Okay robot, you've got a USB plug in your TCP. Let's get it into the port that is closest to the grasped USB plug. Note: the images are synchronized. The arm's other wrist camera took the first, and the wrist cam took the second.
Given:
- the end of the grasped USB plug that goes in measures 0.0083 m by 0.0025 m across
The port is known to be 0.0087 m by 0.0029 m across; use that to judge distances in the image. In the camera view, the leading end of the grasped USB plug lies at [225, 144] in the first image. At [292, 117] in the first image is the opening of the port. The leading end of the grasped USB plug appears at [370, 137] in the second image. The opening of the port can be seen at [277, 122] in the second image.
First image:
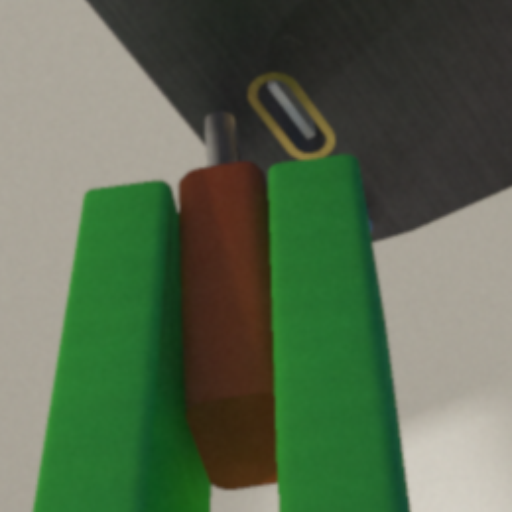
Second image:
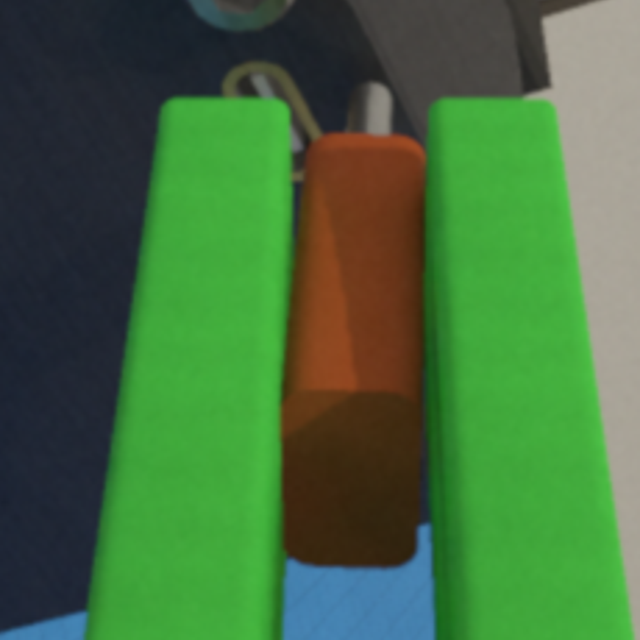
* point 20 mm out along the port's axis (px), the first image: [301, 298]
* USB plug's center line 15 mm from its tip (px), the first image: [236, 294]
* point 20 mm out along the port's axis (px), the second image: [262, 389]
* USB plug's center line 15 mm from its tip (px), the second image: [360, 307]
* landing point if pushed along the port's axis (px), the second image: [369, 117]
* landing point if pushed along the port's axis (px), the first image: [226, 130]

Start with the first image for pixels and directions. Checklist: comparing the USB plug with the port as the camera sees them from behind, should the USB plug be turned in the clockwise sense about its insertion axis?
No

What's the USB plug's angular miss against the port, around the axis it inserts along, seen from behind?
22 degrees clockwise

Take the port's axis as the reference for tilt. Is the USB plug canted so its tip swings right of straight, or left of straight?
Left

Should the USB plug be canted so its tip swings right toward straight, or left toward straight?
Right

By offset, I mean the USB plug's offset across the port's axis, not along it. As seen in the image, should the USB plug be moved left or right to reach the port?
Right

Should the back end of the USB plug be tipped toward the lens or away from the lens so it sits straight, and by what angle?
Toward the lens, 7°

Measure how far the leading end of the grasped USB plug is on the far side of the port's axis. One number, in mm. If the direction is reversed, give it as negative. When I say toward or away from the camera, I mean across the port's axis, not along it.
1

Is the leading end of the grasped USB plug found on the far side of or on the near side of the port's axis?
far side

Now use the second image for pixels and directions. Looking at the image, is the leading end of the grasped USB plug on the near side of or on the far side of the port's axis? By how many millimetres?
near side, 1 mm

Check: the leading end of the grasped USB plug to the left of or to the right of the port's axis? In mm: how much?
right, 6 mm
